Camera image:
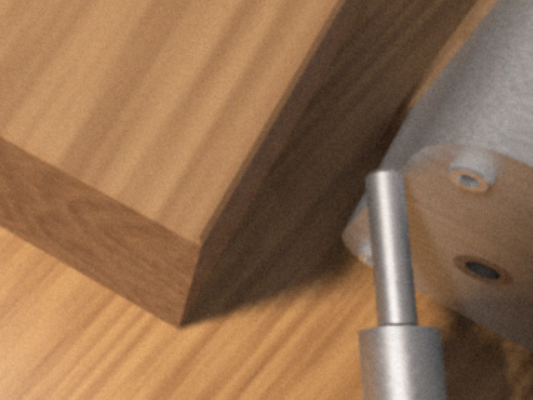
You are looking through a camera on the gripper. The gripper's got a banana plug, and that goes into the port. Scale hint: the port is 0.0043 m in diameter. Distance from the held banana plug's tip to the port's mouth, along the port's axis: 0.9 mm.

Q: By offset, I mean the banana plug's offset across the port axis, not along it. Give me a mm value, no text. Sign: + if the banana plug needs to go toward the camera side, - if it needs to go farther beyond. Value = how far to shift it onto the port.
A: -17
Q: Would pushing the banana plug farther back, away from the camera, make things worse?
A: No
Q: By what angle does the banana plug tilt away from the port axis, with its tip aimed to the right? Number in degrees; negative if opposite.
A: -30
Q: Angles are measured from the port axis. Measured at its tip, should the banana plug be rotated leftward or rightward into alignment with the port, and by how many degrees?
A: Rightward, 30°
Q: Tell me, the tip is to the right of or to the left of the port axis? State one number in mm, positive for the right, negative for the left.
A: -15
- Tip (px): (383, 172)
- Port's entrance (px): (482, 270)
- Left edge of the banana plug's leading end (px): (370, 173)
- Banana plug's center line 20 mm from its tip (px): (399, 350)
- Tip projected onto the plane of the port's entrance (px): (387, 166)
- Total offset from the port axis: 22 mm
